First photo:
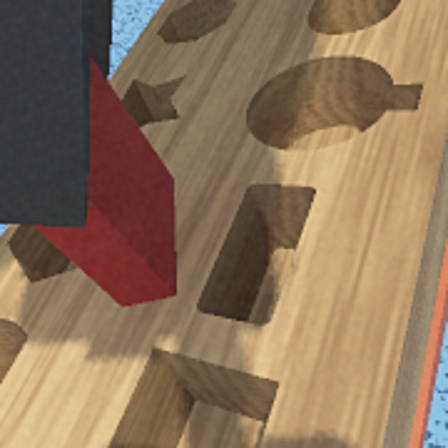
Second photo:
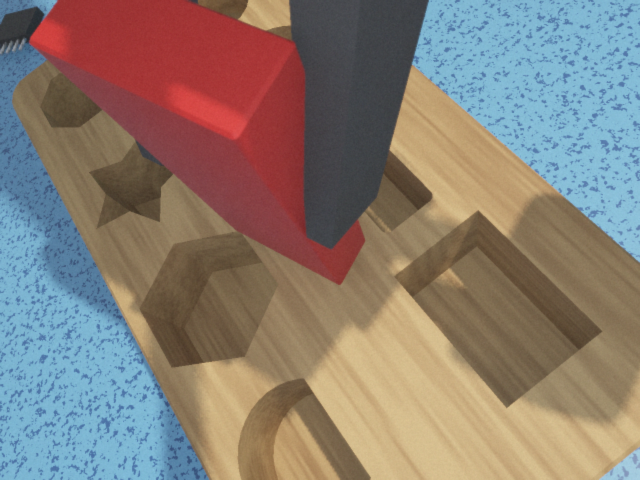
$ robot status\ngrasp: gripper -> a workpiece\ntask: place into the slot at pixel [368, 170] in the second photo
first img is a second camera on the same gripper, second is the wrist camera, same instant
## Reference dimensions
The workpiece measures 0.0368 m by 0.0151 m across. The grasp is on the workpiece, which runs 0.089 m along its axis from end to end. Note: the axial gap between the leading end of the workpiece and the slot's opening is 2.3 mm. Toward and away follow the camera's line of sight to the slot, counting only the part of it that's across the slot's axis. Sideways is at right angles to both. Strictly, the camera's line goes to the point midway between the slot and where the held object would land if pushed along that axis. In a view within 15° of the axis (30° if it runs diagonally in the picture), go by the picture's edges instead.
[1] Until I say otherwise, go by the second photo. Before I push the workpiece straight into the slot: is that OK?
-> No. Swing the workpiece's tail end 6° farther from the camera, pivoting on its leading end. Turn it 23° clockwise, as seen from its tail end. Move the workpiece 27 mm right and 9 mm farther from the camera. Then push it straight in.
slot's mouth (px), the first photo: (258, 246)
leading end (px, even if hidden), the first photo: (149, 239)
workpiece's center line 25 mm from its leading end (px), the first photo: (103, 184)
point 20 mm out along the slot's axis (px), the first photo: (233, 191)
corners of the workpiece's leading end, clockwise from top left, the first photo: (128, 193), (173, 180), (175, 295), (123, 306)
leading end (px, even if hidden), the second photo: (298, 234)
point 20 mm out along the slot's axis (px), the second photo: (355, 134)
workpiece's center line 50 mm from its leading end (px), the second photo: (244, 162)
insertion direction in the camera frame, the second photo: [0.25, 0.36, 0.90]
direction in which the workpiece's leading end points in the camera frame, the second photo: [0.18, 0.28, 0.94]
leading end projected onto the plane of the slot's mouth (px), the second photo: (300, 237)
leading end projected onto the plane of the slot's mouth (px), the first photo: (153, 245)
